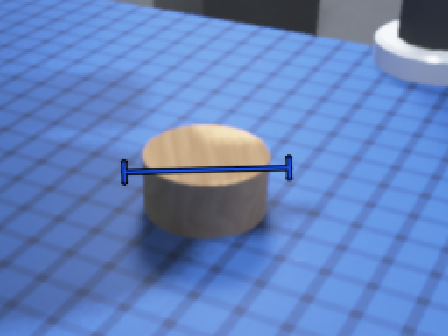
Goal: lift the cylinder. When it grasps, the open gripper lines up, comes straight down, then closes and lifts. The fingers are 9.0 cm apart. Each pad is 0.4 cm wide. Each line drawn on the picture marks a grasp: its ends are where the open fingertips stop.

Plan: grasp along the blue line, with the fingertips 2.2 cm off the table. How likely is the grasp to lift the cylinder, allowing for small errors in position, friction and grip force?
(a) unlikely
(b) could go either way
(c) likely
c
